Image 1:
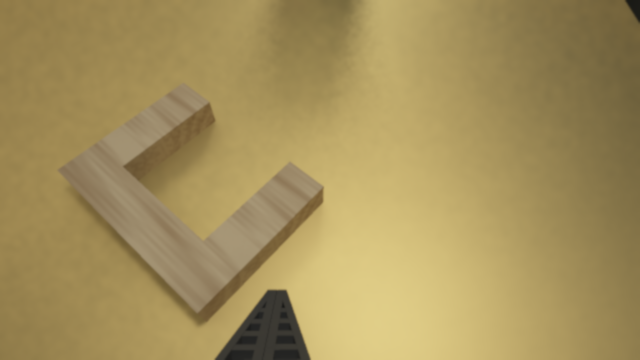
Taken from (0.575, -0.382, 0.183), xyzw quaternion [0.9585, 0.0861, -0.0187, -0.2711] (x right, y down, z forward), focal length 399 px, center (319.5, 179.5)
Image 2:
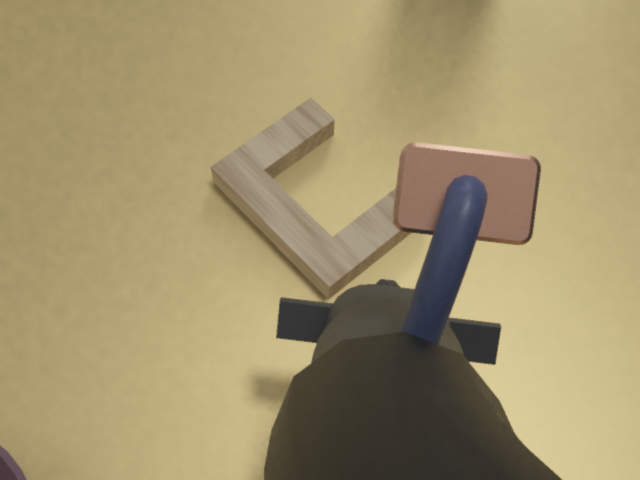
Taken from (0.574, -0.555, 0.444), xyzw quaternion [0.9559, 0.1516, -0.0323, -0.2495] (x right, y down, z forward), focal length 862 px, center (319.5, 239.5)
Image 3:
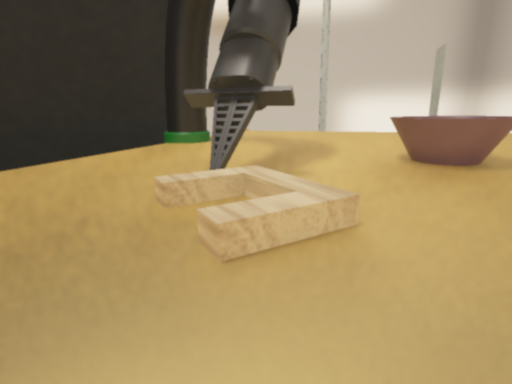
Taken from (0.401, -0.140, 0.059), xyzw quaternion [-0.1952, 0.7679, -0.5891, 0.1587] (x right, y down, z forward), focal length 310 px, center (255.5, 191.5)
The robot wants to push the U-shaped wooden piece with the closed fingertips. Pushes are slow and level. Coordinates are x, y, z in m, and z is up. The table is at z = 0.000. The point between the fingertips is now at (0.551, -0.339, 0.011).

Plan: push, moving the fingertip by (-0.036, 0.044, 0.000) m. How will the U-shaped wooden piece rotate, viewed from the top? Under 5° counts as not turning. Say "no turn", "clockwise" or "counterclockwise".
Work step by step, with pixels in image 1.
The push goes from (277, 297) to (227, 197).
In image 1, it goes mostly up.
The center of mass is at (181, 196).
The push's line passes right of the center of mass.
Pushing up, right of the center of mass, turns it counterclockwise.
Answer: counterclockwise
